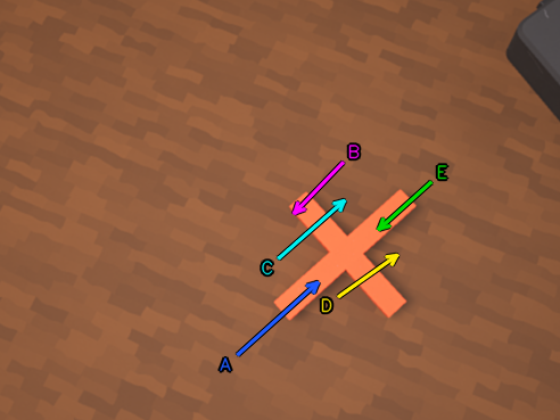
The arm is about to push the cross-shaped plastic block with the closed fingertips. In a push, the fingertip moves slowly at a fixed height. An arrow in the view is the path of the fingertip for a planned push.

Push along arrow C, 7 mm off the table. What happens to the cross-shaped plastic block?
It slides, and turns clockwise by about 30° (seen from above).
